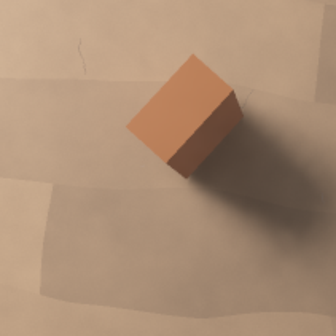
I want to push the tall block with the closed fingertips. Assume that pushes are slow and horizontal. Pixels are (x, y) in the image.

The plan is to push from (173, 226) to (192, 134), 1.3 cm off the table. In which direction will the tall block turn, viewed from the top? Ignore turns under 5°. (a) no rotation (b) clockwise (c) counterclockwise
a
